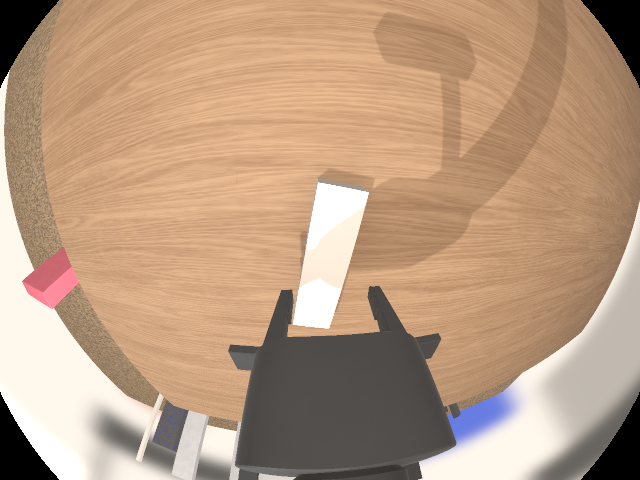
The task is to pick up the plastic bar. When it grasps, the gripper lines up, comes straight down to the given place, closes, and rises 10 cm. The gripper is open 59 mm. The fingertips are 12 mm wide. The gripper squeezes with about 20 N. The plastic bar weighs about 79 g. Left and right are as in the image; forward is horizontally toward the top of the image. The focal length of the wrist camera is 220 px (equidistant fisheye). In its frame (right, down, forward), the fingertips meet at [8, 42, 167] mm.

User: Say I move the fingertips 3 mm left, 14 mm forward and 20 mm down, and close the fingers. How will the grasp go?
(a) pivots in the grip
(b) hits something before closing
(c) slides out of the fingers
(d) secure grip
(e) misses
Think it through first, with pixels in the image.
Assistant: Open fingertips: [290, 266] and [361, 263]
Their height above the table: 10 mm
Way in: clear.
The fingers overlap it by 8 mm from their tips.
Width at the pads: 37 mm
Once gripped, the pads press on it about 10° from head-on.
Weight: about 79 g
Center of mass: [324, 264], 0 mm horizontally from the middle of where it's gripped
The pads can hold that.
Answer: d

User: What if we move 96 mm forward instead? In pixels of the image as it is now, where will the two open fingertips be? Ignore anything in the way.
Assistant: [284, 165] and [381, 164]

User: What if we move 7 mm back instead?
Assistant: [293, 301] and [367, 297]

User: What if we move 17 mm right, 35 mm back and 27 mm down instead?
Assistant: [315, 303] and [374, 300]
